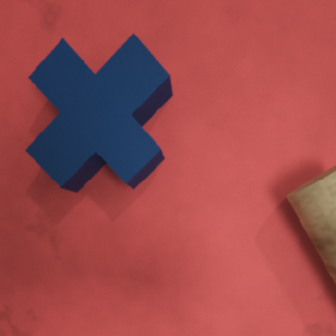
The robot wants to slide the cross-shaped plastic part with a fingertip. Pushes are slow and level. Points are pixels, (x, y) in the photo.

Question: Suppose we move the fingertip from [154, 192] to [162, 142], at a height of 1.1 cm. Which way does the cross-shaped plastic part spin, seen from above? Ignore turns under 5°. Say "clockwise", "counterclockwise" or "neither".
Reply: counterclockwise
